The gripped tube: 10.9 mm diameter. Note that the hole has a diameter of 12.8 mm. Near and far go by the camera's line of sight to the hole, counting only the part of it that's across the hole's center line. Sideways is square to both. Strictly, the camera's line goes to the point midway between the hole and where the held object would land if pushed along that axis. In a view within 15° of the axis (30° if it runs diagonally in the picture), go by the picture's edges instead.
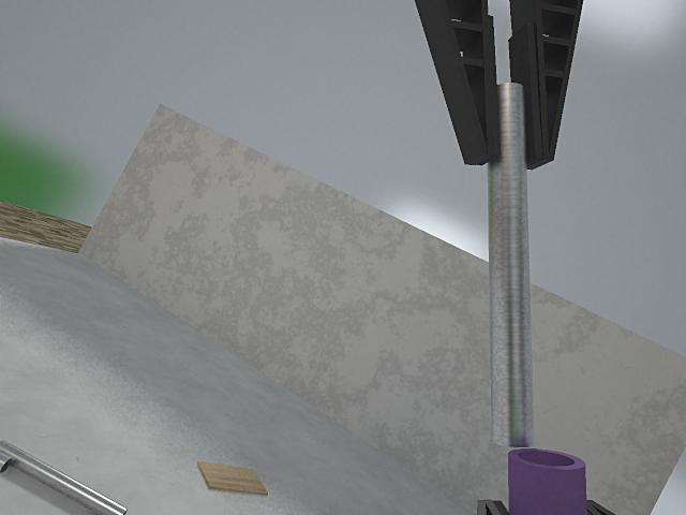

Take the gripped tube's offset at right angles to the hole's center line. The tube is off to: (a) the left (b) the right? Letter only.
a
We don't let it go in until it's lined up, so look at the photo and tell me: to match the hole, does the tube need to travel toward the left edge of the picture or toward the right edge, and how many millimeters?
Toward the right edge, 8 mm
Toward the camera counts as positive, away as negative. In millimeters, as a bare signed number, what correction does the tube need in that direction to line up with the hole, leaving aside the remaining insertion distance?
11
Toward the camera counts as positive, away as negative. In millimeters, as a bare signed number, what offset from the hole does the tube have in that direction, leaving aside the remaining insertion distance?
-11
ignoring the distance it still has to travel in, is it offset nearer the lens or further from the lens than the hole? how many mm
further from the lens, 11 mm
